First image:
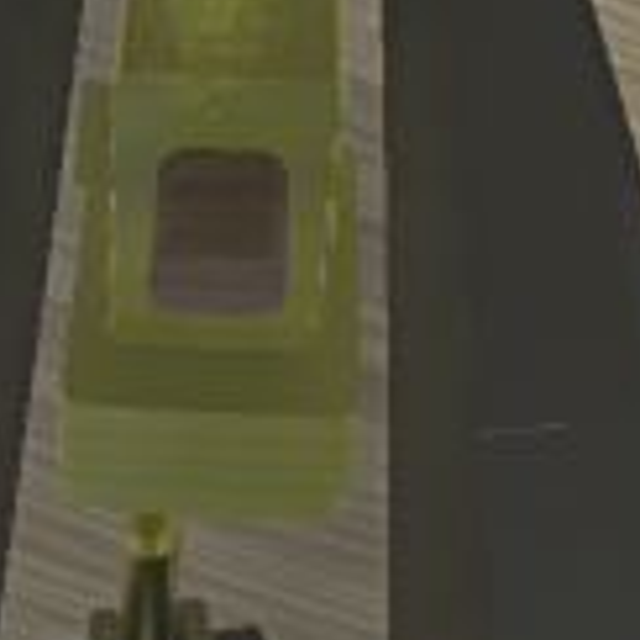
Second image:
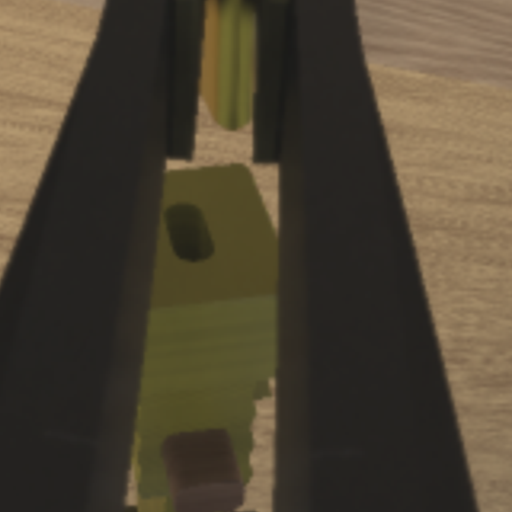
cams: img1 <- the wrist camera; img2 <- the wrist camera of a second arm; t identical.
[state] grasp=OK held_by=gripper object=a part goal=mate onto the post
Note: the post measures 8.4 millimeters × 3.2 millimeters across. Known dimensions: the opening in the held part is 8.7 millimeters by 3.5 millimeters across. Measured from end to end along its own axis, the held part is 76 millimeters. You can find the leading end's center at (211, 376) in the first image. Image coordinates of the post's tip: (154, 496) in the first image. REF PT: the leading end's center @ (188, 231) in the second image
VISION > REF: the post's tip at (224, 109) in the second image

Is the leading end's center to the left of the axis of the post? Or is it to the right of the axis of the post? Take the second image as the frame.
Left
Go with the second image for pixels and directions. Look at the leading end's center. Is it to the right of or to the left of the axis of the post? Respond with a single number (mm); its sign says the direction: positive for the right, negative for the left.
-2.9
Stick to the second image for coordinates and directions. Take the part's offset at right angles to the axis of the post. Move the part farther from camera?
Yes
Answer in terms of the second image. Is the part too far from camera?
No
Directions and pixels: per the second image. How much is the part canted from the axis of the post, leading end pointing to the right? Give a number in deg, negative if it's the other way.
0
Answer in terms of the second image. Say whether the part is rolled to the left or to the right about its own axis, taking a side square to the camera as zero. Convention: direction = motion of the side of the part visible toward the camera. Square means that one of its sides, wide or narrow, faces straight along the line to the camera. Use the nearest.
Right
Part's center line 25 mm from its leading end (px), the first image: (230, 51)
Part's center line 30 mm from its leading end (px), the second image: (184, 468)
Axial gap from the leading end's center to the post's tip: 12.0 mm
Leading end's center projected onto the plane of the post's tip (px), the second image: (189, 113)
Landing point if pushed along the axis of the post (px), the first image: (203, 499)
